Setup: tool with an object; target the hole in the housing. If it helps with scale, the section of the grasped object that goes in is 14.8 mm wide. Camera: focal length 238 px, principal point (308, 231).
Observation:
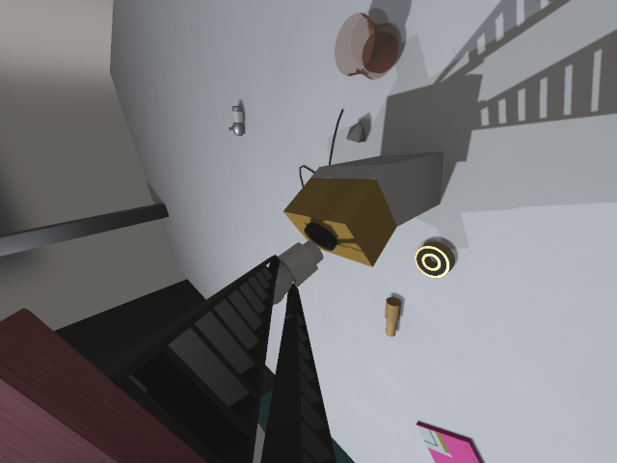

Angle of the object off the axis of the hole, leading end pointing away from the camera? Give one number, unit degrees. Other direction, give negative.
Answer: 2.8

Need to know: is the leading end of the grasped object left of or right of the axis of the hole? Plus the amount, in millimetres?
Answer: right, 2.2 mm

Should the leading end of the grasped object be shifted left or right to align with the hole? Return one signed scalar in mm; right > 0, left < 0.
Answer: -2.2

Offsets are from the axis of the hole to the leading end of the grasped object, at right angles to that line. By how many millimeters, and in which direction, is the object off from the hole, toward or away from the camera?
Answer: 4.2 mm toward the camera

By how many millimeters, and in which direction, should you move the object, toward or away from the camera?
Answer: 4.2 mm away from the camera
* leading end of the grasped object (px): (315, 249)
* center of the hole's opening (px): (318, 239)
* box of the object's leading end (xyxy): [308, 240, 323, 258]
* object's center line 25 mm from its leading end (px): (283, 274)
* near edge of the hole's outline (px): (320, 236)
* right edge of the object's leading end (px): (322, 258)
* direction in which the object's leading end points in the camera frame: [0.76, -0.56, 0.33]
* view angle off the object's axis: 71.9°
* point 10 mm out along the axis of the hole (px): (309, 252)
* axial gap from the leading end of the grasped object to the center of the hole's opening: 7.7 mm
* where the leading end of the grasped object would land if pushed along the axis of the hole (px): (322, 240)
